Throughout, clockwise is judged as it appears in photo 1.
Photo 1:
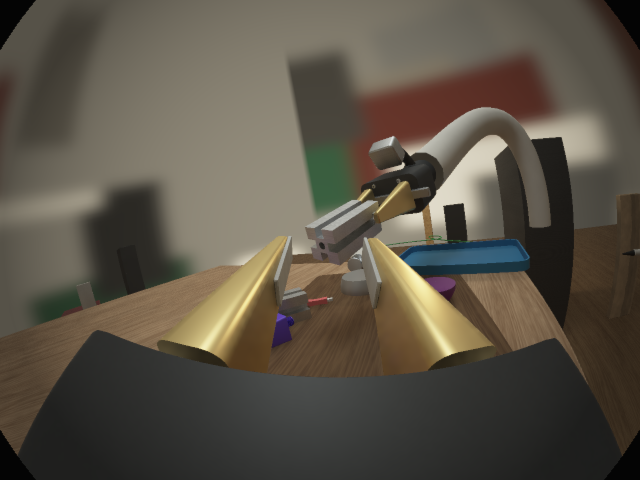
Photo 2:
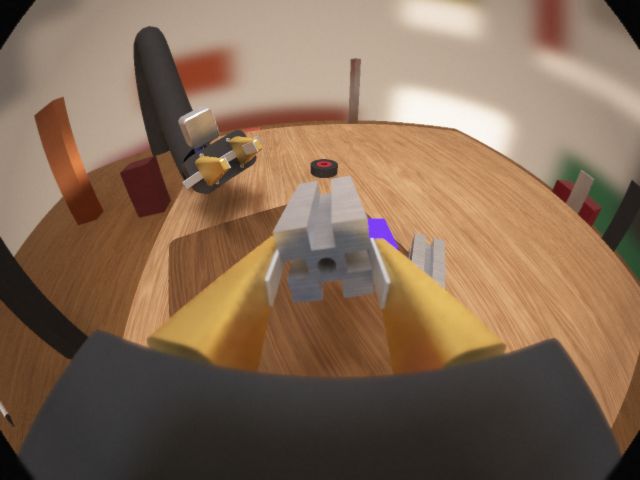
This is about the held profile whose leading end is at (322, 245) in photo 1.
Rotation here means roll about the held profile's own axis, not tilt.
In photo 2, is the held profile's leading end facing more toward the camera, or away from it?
Away
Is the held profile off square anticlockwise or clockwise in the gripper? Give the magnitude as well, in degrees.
Clockwise, 10.8°
